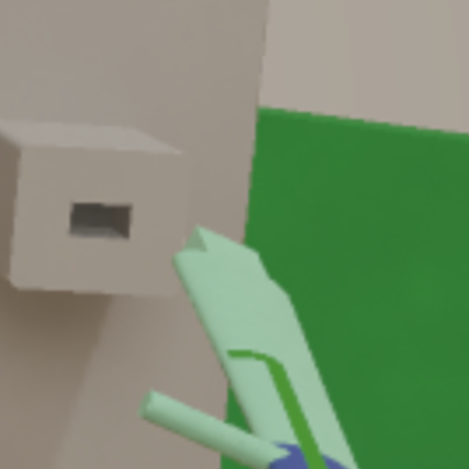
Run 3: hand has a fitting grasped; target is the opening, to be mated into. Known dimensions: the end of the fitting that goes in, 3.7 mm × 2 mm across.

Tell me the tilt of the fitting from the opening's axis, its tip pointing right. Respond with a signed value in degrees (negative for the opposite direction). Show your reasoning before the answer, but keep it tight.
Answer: Tip at (217, 251)
20 mm back along its center line: (280, 395)
If it were straight, that would be at (337, 326)
The difference has a component of 50.6 px left
At about 20.36 px/mm, that's 50.6 / 20.36 = 2.5 mm
Its rear end leans asin(2.5 / 20) = 7° that way, so its tip points right
Answer: 7

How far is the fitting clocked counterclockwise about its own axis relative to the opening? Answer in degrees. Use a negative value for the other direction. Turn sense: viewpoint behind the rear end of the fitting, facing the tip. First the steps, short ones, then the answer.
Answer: Across its tip, its midline runs from (208, 265) to (225, 237)
Matched to the opening, that would run from (214, 267) to (219, 235)
So it's rolled about 21° clockwise
Answer: -21

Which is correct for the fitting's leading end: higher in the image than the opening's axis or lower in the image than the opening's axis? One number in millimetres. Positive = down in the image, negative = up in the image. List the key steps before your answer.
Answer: Tip at (217, 251), opening at (100, 221)
Gap along the axis ≈ 29.9 mm
Pushed straight in, it lands at (91, 173)
Its miss has a component of 47.4 px up in the image
Scale that way ≈ 14.08 px/mm
Offset = 47.4 / 14.08 = 3.4 mm
Answer: -3.4

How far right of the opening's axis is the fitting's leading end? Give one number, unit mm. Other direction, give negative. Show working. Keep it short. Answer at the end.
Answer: Tip at (217, 251), opening at (100, 221)
Gap along the axis ≈ 29.9 mm
Pushed straight in, it lands at (91, 173)
Its miss has a component of 10.7 px left
Scale that way ≈ 14.28 px/mm
Offset = 10.7 / 14.28 = 0.7 mm
Answer: -0.7

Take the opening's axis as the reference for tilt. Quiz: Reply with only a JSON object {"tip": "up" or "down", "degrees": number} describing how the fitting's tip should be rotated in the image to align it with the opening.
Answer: {"tip": "down", "degrees": 10}

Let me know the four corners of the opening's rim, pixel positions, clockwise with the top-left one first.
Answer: (71, 202), (132, 205), (129, 240), (68, 236)

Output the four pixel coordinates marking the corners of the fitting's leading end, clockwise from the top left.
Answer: (196, 223), (255, 250), (238, 279), (179, 252)

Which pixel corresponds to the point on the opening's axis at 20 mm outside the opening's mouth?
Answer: (179, 276)
